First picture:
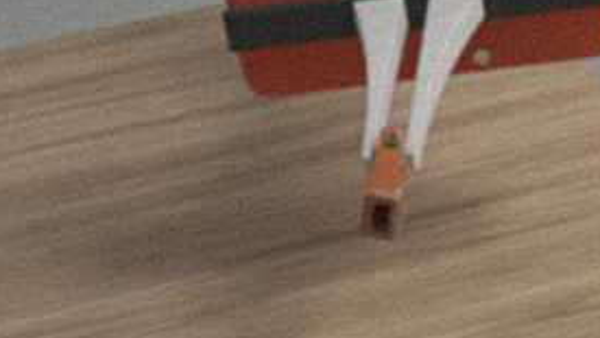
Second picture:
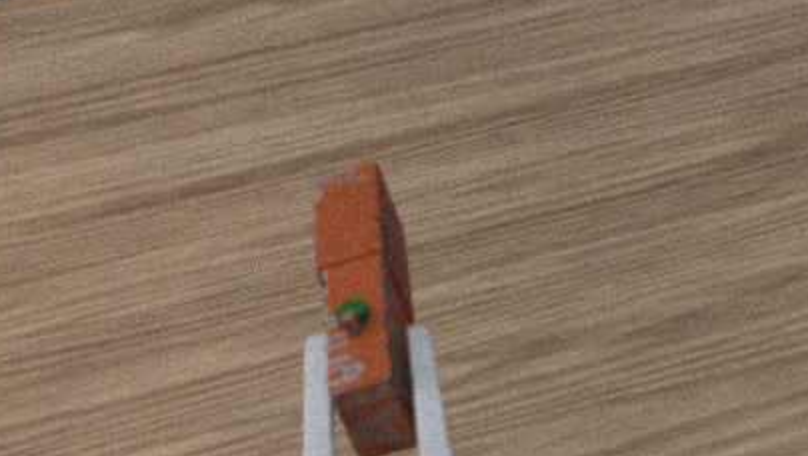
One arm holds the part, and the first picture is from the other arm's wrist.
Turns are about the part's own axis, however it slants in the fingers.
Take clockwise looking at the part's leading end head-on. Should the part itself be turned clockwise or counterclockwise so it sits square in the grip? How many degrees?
counterclockwise, 15.9°
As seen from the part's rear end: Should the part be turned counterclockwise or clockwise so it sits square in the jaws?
clockwise
